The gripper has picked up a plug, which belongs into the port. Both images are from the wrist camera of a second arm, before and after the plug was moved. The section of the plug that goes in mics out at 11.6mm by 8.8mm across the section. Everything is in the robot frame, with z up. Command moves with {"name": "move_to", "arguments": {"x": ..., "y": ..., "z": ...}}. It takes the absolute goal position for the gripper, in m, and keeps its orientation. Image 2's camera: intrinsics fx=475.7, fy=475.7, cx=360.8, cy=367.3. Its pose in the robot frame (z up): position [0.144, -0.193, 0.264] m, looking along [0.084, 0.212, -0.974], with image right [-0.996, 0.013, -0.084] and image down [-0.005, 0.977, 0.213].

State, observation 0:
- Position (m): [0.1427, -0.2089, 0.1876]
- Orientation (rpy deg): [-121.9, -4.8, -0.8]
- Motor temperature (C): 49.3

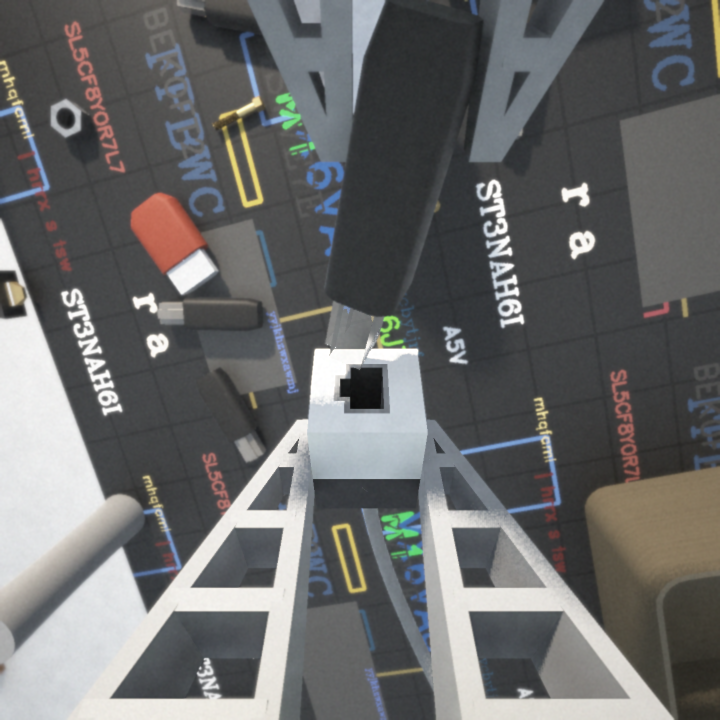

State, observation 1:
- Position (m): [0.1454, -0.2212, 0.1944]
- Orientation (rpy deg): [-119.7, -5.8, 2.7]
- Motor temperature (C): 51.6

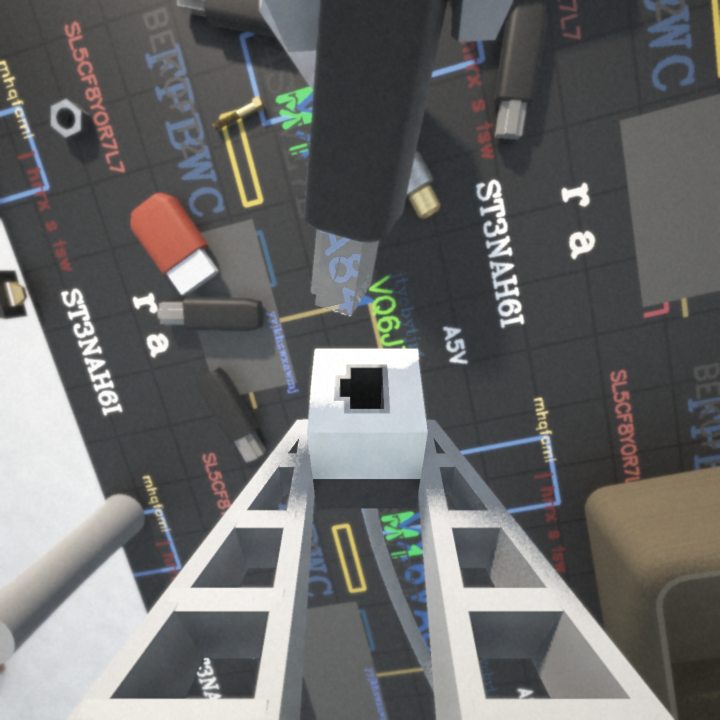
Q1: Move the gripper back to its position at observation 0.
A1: {"name": "move_to", "arguments": {"x": 0.1427, "y": -0.2089, "z": 0.1876}}
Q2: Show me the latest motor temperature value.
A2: 51.6 C
